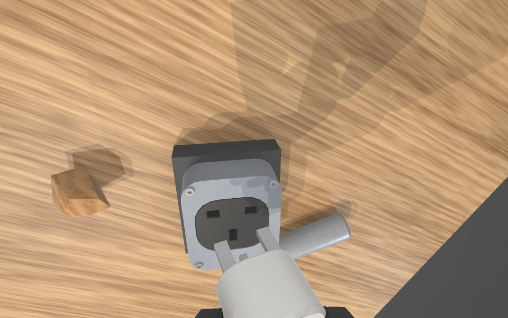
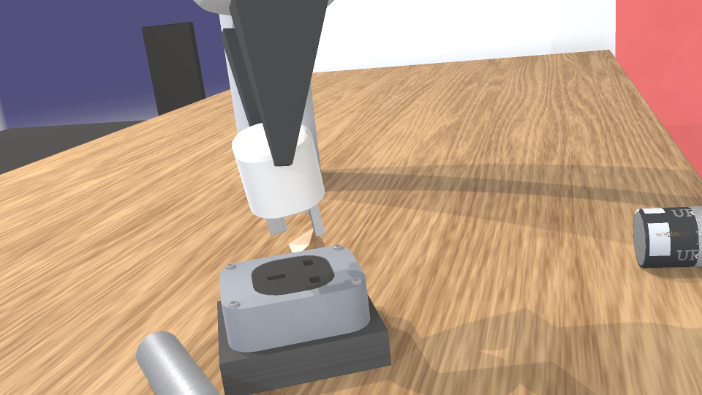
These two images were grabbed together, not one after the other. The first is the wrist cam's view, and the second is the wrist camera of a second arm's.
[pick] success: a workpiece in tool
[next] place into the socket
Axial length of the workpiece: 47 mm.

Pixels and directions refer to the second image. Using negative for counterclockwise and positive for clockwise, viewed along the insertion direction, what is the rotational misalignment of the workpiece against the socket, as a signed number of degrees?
-3°
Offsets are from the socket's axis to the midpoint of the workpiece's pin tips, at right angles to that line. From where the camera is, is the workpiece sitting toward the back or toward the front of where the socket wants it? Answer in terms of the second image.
front
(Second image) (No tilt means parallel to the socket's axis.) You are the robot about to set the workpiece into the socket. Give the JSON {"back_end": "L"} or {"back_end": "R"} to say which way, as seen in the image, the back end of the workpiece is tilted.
{"back_end": "L"}
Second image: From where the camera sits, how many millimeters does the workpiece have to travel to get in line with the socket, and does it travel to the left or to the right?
4 mm, to the left
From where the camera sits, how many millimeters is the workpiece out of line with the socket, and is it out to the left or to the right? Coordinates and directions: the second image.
4 mm, to the right
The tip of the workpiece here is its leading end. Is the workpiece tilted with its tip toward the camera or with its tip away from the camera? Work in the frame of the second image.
It's tilted 13° with its tip away from the camera.
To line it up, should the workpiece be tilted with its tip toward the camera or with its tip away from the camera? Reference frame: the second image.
Tilt it 13° with its tip toward the camera.
